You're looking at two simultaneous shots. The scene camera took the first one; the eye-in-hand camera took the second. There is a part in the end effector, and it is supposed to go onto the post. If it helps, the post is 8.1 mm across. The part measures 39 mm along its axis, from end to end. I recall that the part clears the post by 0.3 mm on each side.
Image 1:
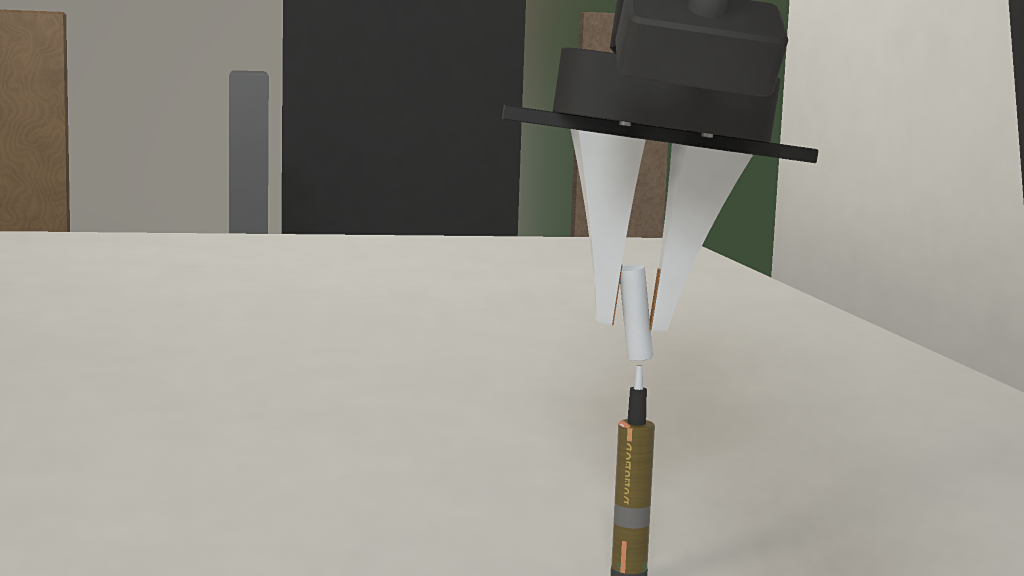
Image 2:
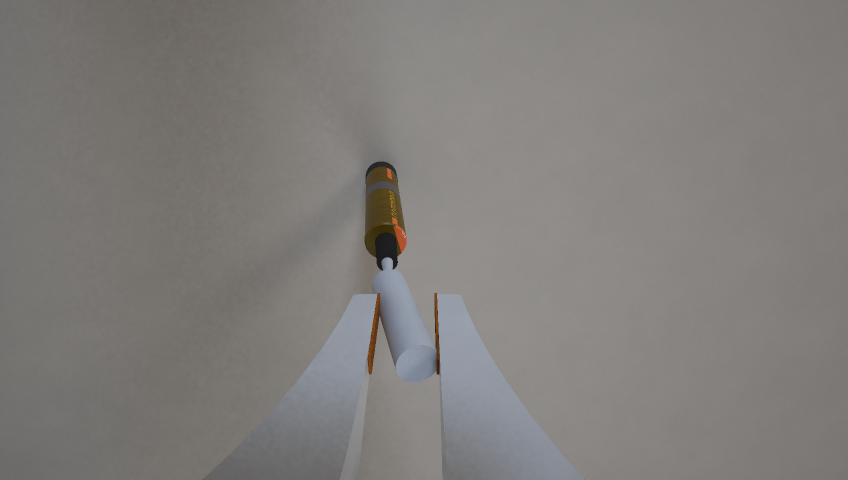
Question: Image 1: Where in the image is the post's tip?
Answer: (639, 365)
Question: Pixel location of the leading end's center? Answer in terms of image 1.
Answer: (640, 357)
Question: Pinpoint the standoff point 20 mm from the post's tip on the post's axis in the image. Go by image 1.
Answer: (641, 319)
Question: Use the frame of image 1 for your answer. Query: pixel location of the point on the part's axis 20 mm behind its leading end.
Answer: (635, 312)
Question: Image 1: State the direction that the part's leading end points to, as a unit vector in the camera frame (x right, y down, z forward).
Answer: [0.11, 0.97, 0.22]
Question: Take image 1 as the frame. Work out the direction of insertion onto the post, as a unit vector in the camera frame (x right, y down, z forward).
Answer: [-0.03, 0.99, 0.17]
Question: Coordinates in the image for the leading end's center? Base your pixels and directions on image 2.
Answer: (388, 284)
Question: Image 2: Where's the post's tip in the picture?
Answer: (388, 278)
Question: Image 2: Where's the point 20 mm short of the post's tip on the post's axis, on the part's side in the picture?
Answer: (390, 315)
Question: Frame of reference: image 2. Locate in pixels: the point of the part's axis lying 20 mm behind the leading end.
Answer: (401, 319)
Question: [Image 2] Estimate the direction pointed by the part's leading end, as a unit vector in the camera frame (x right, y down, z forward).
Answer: [-0.25, -0.40, 0.88]
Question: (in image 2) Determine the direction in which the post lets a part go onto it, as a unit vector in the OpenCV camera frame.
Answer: [-0.11, -0.46, 0.88]
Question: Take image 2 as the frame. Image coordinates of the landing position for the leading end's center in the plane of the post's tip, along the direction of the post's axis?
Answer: (388, 278)
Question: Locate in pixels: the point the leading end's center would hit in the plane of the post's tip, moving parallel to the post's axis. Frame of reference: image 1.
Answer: (639, 365)
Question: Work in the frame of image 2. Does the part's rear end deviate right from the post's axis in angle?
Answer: Yes
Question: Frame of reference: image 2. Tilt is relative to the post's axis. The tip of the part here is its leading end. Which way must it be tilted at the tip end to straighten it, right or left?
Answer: right
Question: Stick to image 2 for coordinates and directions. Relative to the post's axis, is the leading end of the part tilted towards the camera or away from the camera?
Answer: Away
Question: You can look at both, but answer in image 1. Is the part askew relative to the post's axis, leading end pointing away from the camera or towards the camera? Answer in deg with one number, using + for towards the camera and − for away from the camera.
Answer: -4
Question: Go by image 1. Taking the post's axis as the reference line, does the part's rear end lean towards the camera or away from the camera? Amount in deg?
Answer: 4 deg towards
